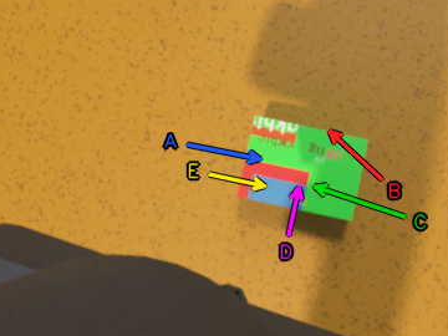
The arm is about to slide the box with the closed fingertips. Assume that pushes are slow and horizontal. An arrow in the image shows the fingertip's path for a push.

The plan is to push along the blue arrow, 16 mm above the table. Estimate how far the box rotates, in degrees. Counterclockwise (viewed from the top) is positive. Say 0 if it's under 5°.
0
